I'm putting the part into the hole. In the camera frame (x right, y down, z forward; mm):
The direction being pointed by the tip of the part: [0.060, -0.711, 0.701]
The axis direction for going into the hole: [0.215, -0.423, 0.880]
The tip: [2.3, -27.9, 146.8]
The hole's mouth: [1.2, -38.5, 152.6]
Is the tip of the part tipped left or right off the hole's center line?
left
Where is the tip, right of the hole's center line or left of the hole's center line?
right
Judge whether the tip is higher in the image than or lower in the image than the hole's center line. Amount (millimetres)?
lower, 7.1 mm
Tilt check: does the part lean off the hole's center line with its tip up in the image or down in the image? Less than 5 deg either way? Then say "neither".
up
